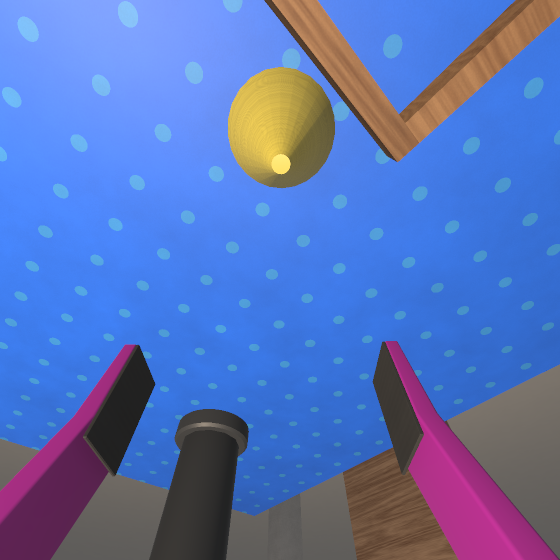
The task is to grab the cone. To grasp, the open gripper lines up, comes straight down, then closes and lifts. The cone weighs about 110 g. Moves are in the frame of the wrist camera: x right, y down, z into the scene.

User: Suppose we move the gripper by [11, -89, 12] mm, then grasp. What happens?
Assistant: It's held firmly, and lifts cleanly.

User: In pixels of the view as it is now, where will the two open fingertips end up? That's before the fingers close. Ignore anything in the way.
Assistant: [184, 159] and [392, 154]

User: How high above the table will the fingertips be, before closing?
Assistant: 65 mm

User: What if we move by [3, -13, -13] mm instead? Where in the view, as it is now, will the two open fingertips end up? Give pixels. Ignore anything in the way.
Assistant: [141, 340] and [399, 336]

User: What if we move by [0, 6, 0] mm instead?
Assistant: [148, 380] and [376, 377]

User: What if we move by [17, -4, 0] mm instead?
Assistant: [188, 356] and [417, 353]

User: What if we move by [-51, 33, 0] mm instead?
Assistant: [24, 445] and [251, 443]
